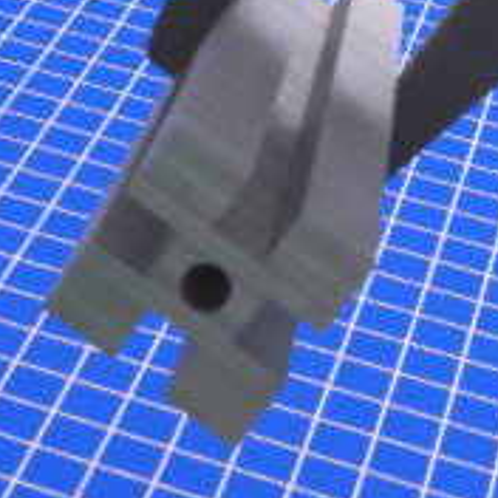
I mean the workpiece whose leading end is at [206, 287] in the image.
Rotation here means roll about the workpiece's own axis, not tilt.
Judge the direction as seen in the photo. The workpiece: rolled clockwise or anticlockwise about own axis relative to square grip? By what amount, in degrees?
0°
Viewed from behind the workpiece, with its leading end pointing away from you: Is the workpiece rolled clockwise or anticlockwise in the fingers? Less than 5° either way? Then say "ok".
ok
